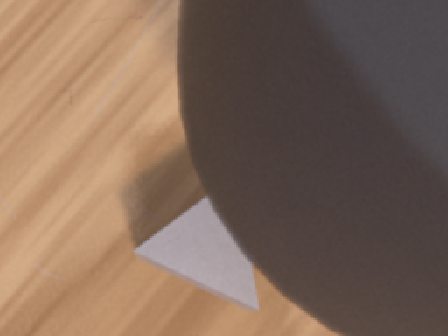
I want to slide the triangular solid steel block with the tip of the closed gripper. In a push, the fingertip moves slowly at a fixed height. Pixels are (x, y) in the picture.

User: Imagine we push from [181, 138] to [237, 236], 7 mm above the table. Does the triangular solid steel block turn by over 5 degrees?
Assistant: Yes
